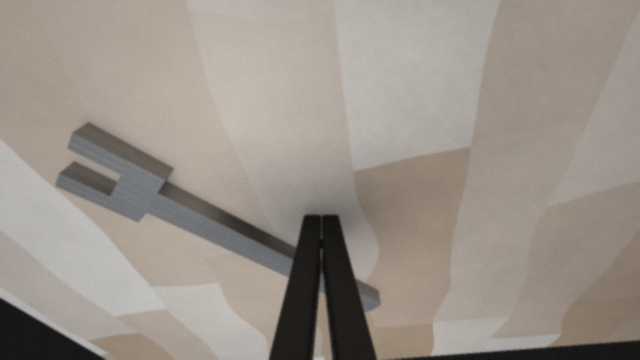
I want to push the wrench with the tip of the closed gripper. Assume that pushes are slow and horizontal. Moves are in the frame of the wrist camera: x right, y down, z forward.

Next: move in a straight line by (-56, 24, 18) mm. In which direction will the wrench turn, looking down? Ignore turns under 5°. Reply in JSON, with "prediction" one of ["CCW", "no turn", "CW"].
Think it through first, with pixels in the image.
The push goes from (321, 229) to (222, 266).
In the image, it goes mostly left.
The center of mass is at (245, 240).
The push's line passes below the center of mass.
Pushing left, below the center of mass, turns it clockwise.
Answer: {"prediction": "CW"}
